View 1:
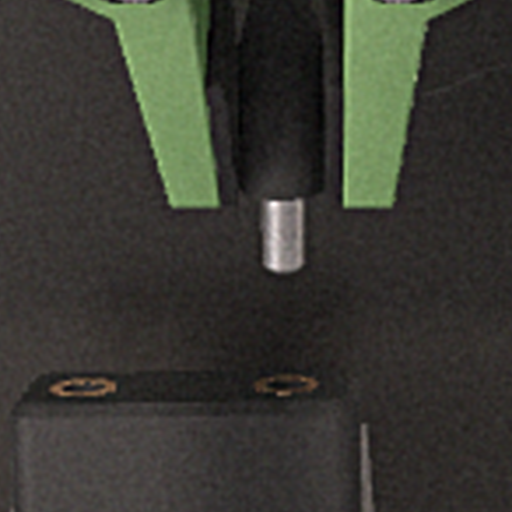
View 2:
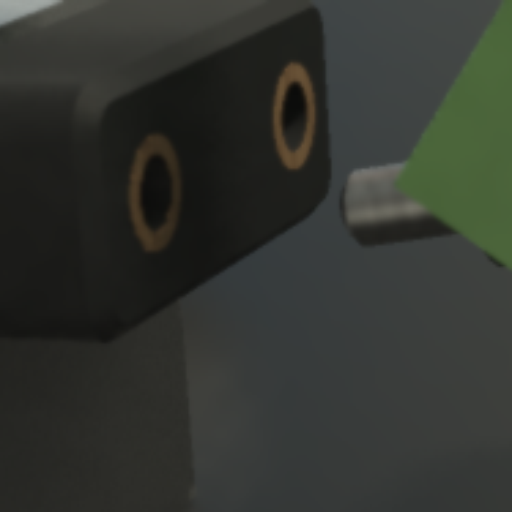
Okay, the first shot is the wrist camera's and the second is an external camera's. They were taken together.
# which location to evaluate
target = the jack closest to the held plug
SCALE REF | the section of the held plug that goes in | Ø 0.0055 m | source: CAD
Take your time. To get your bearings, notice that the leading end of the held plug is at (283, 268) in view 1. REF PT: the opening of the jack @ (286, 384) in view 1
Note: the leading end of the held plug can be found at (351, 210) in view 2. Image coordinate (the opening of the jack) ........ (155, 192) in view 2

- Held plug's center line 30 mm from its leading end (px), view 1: (281, 43)
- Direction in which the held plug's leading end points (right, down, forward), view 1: [0.00, 0.95, 0.31]
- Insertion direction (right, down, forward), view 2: [-0.89, -0.09, 0.45]
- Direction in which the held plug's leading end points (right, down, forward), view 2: [-0.85, 0.05, 0.52]
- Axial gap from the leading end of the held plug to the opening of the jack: 15.4 mm
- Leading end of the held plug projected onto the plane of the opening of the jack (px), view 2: (157, 206)
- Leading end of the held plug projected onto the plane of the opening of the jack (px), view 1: (285, 382)
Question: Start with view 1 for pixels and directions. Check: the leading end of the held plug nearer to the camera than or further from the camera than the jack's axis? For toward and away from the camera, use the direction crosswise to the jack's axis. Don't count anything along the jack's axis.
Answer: Further
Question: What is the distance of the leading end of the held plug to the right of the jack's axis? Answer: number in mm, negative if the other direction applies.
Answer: -0.1
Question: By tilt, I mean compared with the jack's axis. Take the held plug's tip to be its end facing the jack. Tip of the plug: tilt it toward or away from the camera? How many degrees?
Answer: Toward, 9.4°
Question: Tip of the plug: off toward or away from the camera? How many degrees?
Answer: Away, 9.4°
